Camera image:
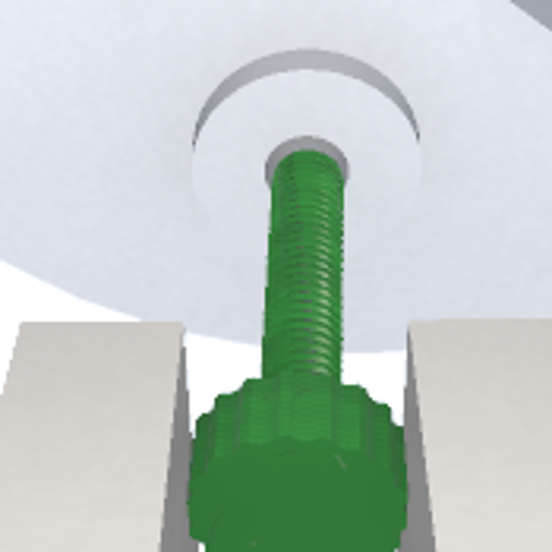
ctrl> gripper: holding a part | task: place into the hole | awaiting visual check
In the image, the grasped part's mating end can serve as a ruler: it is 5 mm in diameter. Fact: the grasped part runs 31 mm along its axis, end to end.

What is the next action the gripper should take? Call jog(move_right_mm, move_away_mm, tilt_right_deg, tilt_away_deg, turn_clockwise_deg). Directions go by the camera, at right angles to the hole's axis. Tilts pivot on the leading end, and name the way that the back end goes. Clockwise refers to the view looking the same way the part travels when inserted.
jog(-0.1, -0.3, 2, 0, 0)
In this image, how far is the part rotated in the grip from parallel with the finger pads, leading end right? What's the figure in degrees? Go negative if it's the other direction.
+2
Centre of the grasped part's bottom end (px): (307, 177)
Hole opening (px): (306, 172)
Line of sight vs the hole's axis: 34°
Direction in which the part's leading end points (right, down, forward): [0.03, -0.68, 0.73]
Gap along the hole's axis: 0.2 mm
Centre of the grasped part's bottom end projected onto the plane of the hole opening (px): (307, 176)
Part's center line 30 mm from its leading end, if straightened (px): (314, 500)
